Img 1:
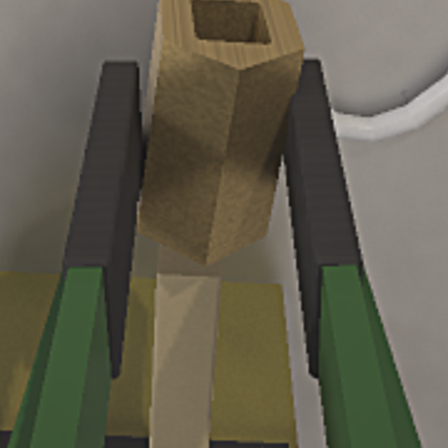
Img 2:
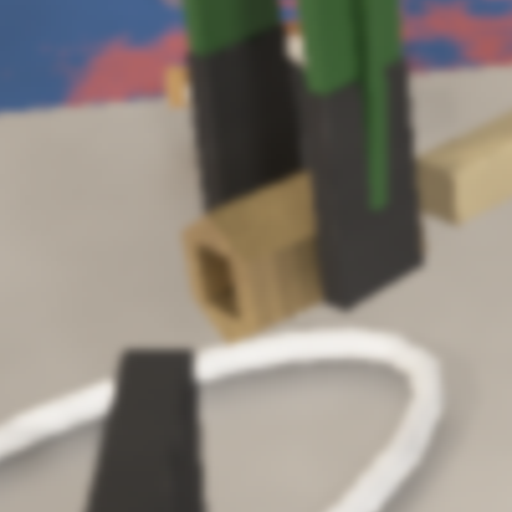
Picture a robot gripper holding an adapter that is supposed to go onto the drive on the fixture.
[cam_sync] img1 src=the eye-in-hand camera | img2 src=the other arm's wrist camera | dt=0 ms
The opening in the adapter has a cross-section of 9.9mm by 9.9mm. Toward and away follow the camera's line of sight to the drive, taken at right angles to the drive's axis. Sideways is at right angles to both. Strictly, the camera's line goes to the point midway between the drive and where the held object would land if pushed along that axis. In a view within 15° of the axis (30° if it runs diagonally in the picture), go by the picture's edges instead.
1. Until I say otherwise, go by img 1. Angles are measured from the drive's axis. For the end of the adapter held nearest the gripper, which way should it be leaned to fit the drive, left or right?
left
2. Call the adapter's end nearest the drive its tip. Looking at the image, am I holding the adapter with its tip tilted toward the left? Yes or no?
Yes
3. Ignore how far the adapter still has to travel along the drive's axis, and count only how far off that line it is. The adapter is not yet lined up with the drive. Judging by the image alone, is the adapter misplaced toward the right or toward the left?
Toward the right
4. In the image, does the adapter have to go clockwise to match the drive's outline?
Yes.
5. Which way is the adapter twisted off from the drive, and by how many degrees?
Counterclockwise, 5°
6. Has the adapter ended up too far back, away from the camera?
No
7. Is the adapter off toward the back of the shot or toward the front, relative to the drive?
Toward the front
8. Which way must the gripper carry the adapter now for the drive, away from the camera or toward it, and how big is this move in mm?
Away from the camera, 1.0 mm.
